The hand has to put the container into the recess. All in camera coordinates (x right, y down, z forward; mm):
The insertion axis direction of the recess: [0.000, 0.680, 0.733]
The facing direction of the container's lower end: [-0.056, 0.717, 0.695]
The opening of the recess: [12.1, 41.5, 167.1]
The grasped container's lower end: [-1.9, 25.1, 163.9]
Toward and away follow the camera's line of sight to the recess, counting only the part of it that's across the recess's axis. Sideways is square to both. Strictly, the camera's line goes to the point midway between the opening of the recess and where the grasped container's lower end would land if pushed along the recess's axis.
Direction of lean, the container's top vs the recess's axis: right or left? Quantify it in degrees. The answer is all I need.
right, 3.0 deg

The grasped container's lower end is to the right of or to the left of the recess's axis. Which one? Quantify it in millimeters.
left, 15 mm

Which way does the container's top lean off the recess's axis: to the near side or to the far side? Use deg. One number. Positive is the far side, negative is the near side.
3.2

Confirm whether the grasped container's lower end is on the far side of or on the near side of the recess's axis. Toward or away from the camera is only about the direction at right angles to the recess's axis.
far side
